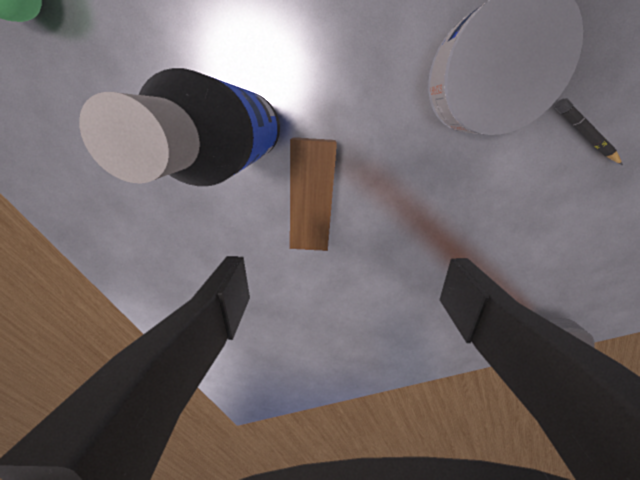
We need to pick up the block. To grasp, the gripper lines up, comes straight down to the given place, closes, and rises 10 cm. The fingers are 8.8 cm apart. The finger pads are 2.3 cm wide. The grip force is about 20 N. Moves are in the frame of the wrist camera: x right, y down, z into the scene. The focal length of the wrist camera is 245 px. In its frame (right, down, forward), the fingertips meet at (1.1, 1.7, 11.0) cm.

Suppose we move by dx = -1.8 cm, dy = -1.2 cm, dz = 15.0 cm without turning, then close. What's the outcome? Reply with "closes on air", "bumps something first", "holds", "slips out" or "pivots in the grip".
holds
